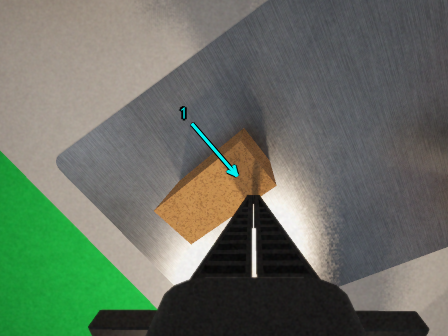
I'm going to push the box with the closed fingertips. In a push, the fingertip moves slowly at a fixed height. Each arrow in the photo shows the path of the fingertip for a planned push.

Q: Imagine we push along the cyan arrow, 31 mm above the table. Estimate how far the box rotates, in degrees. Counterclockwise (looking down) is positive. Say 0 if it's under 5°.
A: -37
